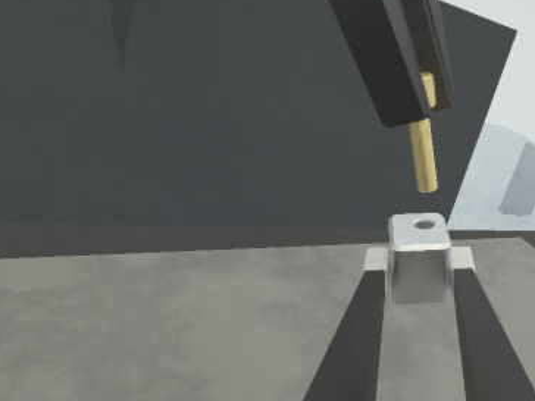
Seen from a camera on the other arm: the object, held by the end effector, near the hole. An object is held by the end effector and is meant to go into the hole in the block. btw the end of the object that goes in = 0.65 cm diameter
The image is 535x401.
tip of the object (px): (427, 189)
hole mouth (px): (424, 223)
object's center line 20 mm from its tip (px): (419, 129)
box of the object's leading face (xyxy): [417, 185, 437, 193]
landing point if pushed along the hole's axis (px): (427, 225)
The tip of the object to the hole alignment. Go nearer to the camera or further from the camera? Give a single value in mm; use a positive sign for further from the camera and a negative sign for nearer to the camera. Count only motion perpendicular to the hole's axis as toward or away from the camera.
+1
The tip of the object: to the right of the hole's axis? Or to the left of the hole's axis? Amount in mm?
right, 1 mm
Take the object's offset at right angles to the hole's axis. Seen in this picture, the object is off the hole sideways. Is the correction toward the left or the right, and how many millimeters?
Toward the left, 1 mm
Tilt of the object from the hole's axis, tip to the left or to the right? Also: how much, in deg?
right, 7°
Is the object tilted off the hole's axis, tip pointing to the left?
no
